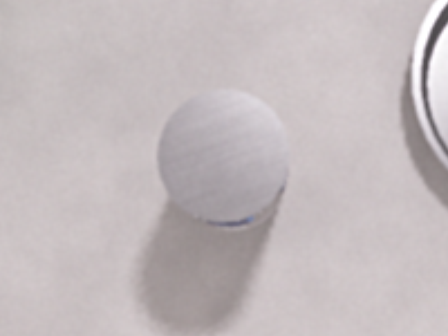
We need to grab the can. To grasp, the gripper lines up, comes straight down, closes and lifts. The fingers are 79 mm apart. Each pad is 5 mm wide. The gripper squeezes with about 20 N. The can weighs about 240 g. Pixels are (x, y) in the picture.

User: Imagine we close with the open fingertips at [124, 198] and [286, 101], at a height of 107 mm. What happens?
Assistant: It's held firmly, and lifts cleanly.
